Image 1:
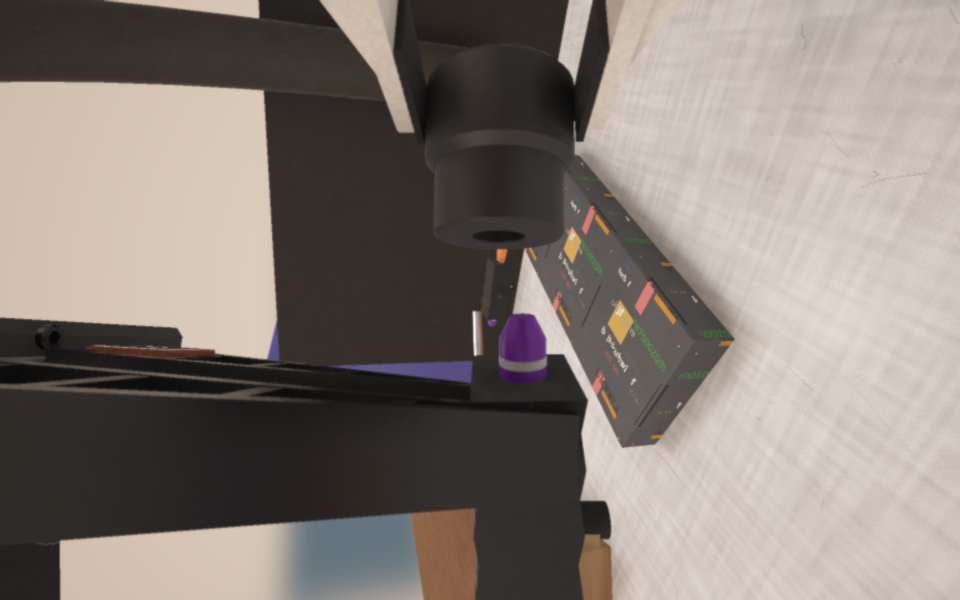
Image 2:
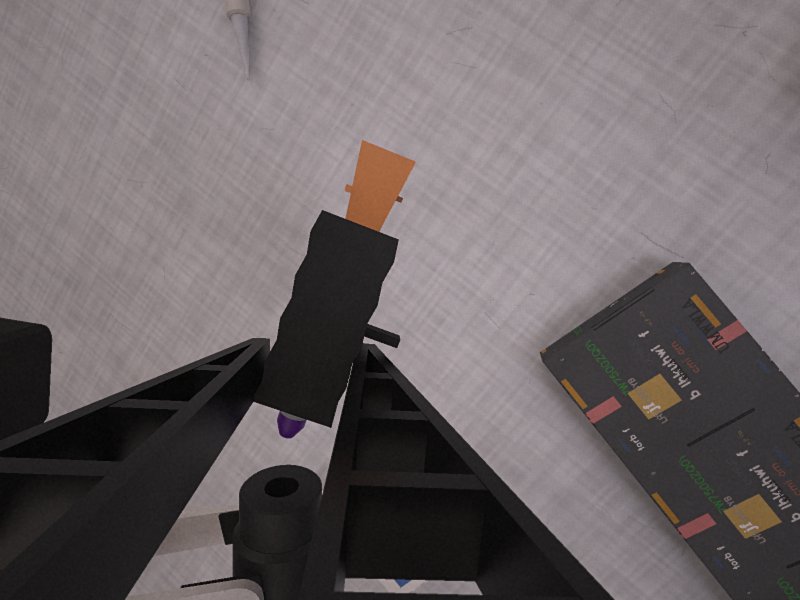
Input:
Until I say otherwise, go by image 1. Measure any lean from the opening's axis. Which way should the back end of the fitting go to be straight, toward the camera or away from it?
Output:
Toward the camera, by 17°.
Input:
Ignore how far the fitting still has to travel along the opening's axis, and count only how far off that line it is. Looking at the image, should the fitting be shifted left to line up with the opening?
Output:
Yes
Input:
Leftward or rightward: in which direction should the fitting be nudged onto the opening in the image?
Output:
Leftward
